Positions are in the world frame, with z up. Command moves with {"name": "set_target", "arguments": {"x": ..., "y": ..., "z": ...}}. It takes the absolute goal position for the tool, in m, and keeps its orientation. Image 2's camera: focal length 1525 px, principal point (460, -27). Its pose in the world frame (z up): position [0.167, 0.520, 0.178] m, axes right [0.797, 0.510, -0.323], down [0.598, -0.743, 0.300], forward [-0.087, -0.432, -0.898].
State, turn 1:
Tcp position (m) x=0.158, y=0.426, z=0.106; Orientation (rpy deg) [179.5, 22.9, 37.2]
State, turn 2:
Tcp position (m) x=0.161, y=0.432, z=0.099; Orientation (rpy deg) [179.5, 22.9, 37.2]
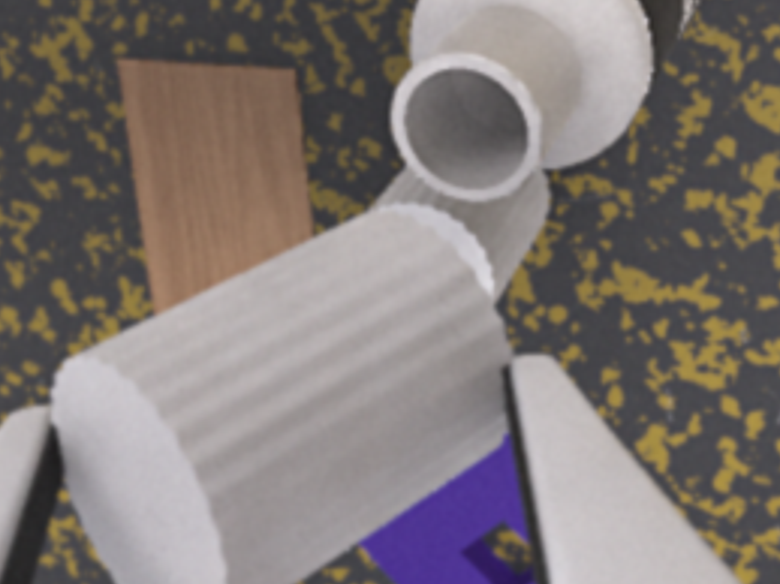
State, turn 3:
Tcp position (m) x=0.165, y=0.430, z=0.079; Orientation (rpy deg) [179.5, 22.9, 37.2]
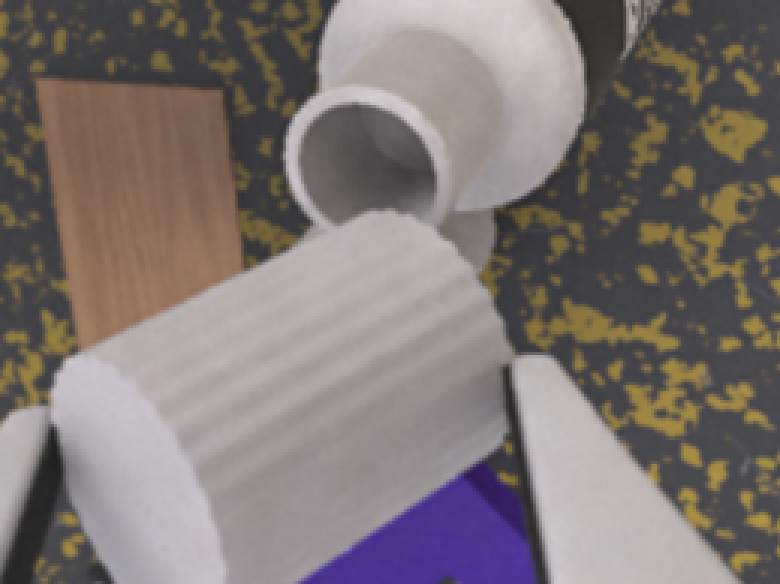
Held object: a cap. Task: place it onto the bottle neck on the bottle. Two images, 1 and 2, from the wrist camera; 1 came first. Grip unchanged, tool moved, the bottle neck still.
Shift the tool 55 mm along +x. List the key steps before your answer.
Now at x=0.165, y=0.430, z=0.079
Move by x=0.055, y=0.000, z=0.000
x: 0.165 + 0.055 = 0.220
y: 0.430 + 0.000 = 0.430
z: 0.079 + 0.000 = 0.079
Answer: {"name": "set_target", "arguments": {"x": 0.220, "y": 0.430, "z": 0.079}}
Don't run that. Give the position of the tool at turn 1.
x=0.158, y=0.426, z=0.106
